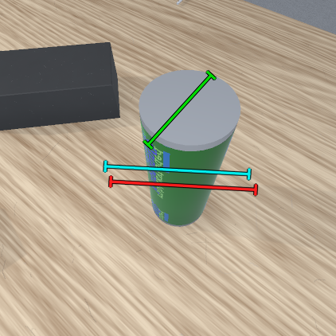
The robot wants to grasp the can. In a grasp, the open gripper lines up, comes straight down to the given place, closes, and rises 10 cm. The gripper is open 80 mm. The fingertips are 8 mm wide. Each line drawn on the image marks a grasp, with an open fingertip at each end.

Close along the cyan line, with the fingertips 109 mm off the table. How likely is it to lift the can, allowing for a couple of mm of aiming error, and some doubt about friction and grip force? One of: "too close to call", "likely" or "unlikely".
unlikely
